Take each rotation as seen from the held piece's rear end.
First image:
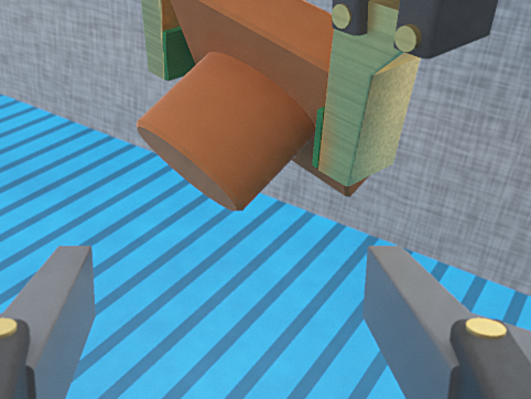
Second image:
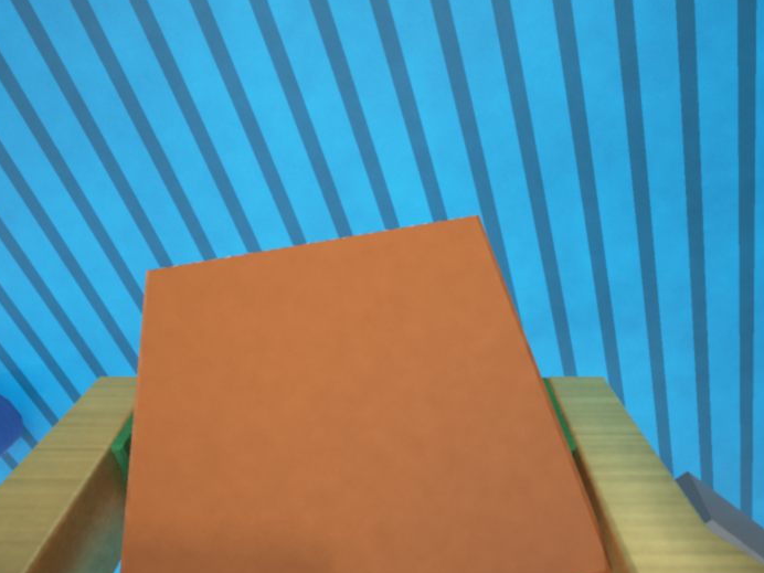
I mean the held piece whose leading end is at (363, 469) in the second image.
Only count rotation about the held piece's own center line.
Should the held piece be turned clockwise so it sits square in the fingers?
Yes

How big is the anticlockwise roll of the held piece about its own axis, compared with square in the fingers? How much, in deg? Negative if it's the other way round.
11
